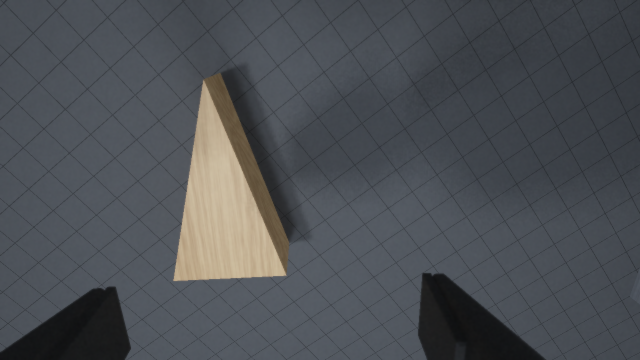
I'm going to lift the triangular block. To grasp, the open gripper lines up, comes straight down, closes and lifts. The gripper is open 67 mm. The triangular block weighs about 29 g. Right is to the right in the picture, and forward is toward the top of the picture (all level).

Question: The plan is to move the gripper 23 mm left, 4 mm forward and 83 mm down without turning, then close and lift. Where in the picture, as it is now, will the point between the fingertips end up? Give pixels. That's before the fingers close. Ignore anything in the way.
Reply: (234, 174)

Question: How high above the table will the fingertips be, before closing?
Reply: 6 mm

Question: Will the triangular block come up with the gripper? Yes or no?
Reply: Yes

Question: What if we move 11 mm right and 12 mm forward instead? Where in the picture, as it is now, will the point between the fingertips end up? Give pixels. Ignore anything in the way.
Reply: (321, 263)
